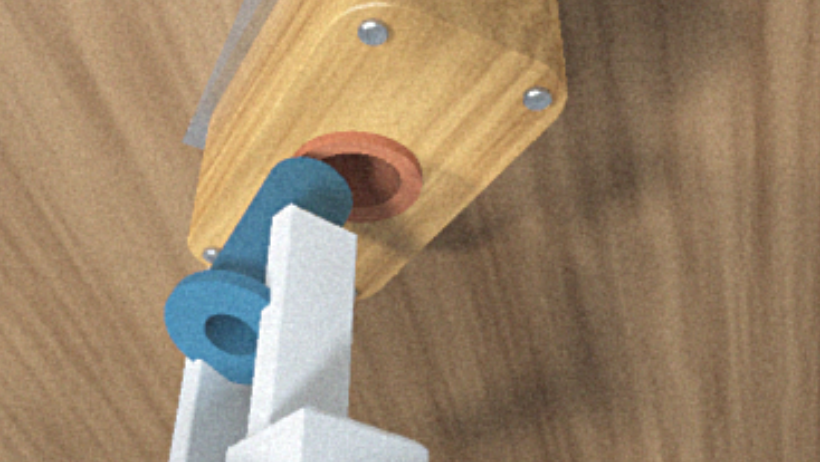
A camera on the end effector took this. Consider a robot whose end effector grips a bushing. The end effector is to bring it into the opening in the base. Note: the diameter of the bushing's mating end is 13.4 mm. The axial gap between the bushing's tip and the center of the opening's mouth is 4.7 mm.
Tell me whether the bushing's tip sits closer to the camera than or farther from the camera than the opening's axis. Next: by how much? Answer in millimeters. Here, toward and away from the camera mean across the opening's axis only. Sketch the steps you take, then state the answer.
Tip at (309, 193), opening at (355, 184)
Gap along the axis ≈ 4.7 mm
Pushed straight in, it lands at (311, 169)
Its miss has a component of 11.9 px closer to the camera
Scale that way ≈ 3.95 px/mm
Offset = 11.9 / 3.95 = 3.0 mm
So: 3.0 mm closer
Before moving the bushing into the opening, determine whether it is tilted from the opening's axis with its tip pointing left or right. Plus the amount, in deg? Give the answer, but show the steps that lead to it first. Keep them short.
Tip at (309, 193)
20 mm back along its center line: (260, 282)
If it were straight, that would be at (298, 311)
The difference has a component of 39.2 px left
At about 7.47 px/mm, that's 39.2 / 7.47 = 5.2 mm
Its back end leans asin(5.2 / 20) = 15° that way, so its tip points right
So: 15° right
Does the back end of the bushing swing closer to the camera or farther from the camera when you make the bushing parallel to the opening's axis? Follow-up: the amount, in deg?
14° farther
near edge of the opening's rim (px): (358, 156)
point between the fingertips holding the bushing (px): (276, 253)
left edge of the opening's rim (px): (309, 181)
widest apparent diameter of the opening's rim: 92 px
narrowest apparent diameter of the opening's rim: 55 px
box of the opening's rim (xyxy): [309, 156, 400, 211]
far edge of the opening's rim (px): (352, 211)
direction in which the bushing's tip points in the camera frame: [0.25, -0.59, 0.77]
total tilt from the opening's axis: 21°
